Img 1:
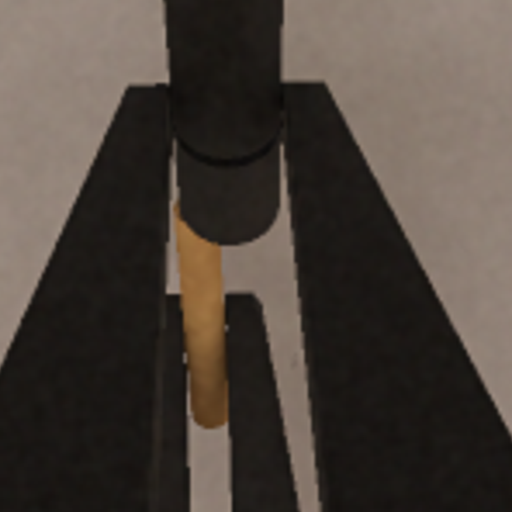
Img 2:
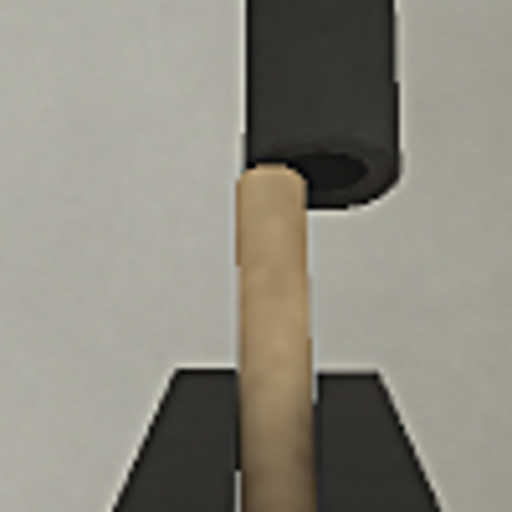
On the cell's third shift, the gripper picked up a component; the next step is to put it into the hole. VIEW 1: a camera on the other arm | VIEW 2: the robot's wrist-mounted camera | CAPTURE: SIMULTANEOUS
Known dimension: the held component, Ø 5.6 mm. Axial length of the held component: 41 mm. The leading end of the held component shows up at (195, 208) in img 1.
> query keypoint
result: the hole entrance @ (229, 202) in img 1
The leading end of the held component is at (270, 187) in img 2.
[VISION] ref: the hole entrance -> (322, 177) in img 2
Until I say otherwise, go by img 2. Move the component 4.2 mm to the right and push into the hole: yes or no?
No. Swing the component's tail end 12° further from the camera, pivoting on its tip. Then make that move, and guide it straight in.
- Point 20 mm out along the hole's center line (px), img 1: (231, 282)
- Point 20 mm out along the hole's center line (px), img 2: (326, 407)
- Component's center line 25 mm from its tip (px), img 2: (277, 449)
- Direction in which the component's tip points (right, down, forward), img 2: [0.05, -0.73, 0.68]
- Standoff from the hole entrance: 1.0 mm
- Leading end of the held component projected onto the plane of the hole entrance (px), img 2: (270, 176)
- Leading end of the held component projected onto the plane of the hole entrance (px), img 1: (195, 203)
